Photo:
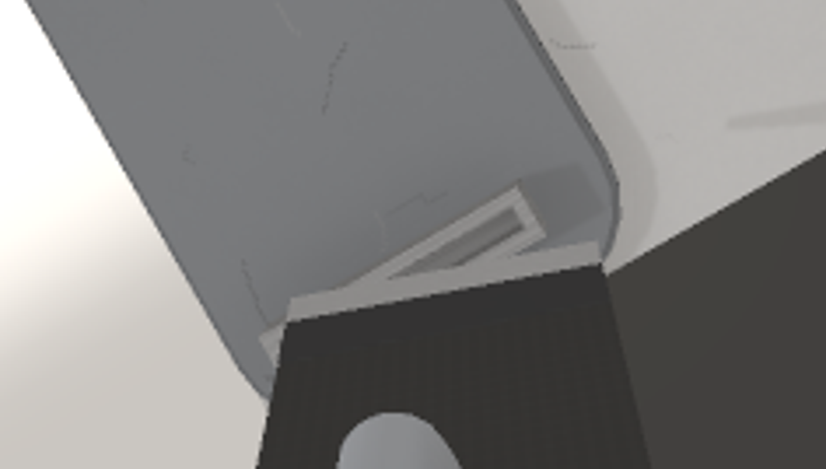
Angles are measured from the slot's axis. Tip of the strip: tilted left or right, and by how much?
Left by 6°
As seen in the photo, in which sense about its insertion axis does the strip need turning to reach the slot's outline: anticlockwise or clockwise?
anticlockwise
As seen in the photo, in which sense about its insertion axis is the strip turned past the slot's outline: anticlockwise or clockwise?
clockwise
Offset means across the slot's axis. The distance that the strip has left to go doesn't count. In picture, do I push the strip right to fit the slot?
No
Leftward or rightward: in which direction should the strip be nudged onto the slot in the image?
Leftward
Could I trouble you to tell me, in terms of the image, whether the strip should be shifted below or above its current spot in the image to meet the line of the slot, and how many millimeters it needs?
Below, 6.8 mm
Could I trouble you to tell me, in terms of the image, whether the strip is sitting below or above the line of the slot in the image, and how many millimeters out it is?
Above, 6.8 mm
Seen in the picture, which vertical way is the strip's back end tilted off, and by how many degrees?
Down, 12°
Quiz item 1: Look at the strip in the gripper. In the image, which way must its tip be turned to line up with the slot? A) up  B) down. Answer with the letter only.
B
